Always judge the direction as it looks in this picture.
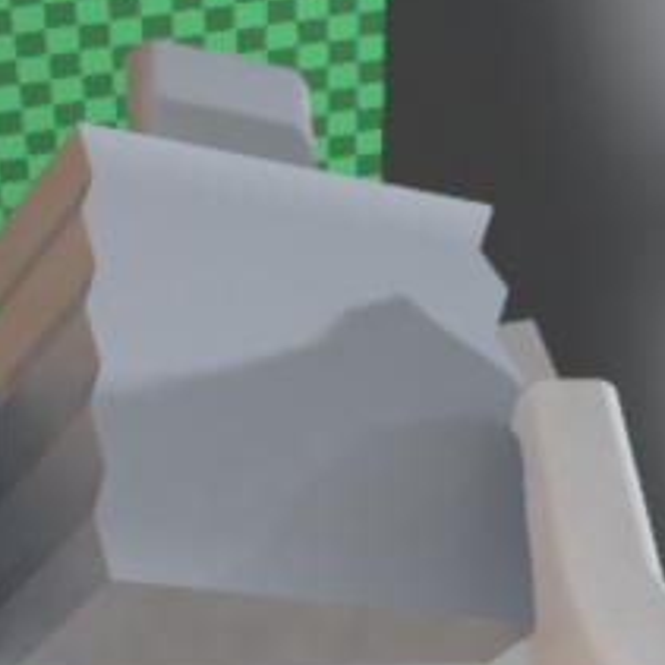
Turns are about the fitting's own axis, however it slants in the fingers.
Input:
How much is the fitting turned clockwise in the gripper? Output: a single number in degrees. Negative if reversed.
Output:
26.9
